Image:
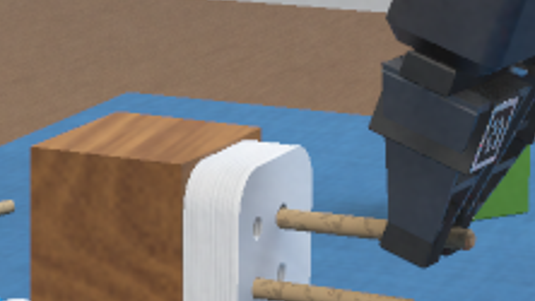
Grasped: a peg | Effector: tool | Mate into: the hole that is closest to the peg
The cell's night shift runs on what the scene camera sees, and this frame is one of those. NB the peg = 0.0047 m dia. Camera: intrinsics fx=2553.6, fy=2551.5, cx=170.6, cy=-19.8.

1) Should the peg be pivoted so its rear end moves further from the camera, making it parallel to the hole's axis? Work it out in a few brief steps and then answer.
Tip at [278, 218]
30 mm back along its center line: [399, 232]
If it were straight, that would be at [402, 233]
The difference has a component of 2.5 px nearer to the camera
At about 1.54 px/mm, that's 2.5 / 1.54 = 1.6 mm
Its rear end leans asin(1.6 / 30) = 3° that way, so its tip points further from the camera
Final answer: Yes
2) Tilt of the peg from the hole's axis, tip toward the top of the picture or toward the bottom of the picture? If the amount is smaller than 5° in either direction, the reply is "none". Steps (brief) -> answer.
Tip at [278, 218]
30 mm back along its center line: [399, 232]
If it were straight, that would be at [402, 233]
The difference has a component of 1.6 px toward the top of the picture
At about 4.53 px/mm, that's 1.6 / 4.53 = 0.4 mm
Its rear end leans asin(0.4 / 30) = 1° that way, so its tip points toward the bottom of the picture
Final answer: none
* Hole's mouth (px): [282, 214]
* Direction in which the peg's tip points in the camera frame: [-0.88, -0.06, 0.48]
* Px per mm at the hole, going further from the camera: 1.7
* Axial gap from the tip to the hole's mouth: 0.2 mm
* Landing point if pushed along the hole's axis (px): [277, 218]
